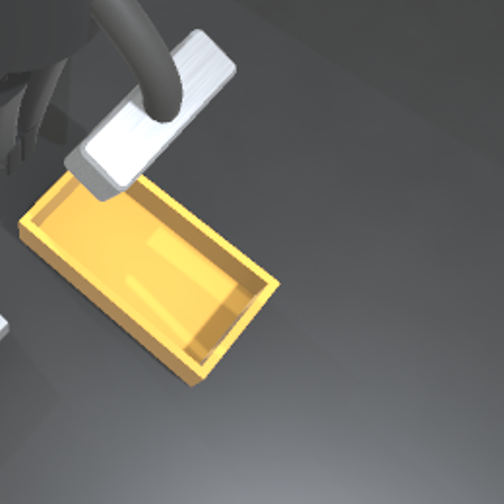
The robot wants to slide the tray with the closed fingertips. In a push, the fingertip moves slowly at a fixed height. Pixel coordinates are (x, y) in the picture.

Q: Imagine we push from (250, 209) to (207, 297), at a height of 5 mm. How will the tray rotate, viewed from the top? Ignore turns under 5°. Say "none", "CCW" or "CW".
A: CW
